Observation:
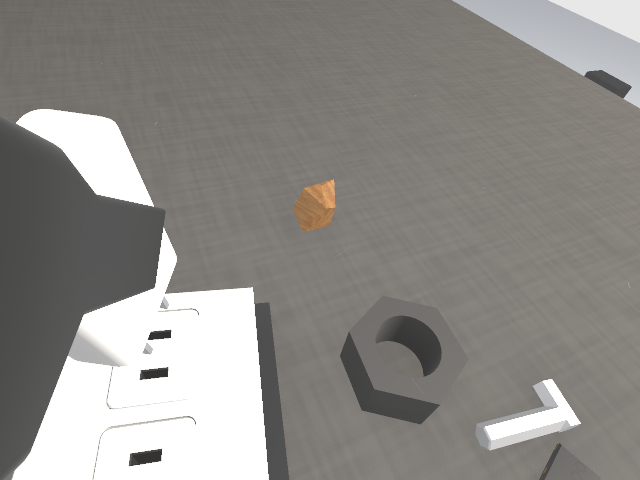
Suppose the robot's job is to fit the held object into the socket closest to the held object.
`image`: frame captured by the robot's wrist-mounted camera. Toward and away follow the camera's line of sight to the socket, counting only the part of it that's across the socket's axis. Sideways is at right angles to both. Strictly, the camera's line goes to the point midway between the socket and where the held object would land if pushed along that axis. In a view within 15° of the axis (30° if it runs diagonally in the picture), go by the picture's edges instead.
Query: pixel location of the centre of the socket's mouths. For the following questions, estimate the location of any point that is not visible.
(156, 353)

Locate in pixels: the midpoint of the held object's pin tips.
(149, 327)

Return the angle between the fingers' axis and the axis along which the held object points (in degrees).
34°

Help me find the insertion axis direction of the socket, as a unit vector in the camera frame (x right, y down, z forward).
[-0.13, 0.67, 0.73]

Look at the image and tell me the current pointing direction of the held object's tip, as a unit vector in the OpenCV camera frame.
[-0.08, 0.55, 0.83]

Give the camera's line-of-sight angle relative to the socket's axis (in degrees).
29°

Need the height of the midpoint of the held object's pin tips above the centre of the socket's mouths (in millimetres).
19.1 mm

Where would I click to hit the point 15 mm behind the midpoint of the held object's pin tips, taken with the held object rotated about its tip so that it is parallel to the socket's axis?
(137, 295)

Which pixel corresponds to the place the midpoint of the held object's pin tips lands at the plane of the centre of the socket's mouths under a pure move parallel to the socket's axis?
(161, 359)

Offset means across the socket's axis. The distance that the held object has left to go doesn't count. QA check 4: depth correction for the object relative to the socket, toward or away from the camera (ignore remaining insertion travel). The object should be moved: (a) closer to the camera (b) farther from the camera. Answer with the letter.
b

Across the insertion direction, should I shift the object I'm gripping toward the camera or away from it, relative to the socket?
I should shift it away from the camera.

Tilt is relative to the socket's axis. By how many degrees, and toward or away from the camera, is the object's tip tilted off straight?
6 degrees, away from the camera.

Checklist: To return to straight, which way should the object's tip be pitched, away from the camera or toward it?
The tip should be pitched 6° toward the camera.

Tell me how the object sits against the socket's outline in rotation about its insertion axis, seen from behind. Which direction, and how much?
Clockwise, 16 degrees

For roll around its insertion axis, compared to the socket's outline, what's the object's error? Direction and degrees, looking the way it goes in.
Clockwise 16°

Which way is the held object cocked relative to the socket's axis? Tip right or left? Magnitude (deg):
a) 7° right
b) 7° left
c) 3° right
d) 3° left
a

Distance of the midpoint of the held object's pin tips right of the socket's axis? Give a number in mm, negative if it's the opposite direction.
0.8

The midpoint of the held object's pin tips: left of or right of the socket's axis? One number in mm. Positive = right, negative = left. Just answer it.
0.8
